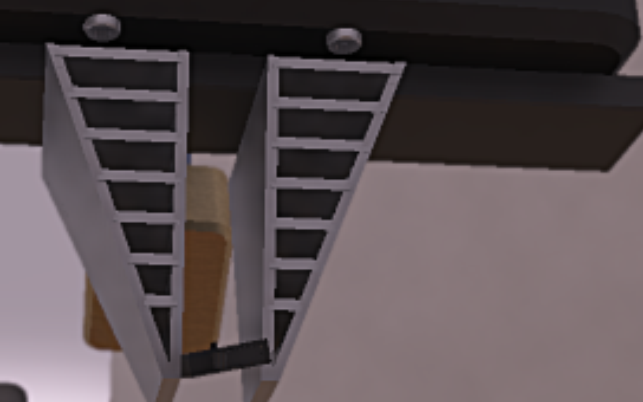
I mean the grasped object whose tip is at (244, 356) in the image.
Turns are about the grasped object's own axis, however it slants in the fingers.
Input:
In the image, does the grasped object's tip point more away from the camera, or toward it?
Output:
Toward
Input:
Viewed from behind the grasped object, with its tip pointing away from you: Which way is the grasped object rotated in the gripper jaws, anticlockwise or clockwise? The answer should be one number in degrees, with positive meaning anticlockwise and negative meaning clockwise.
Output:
-12
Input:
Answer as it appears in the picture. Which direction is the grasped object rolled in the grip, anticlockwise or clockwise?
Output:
Anticlockwise
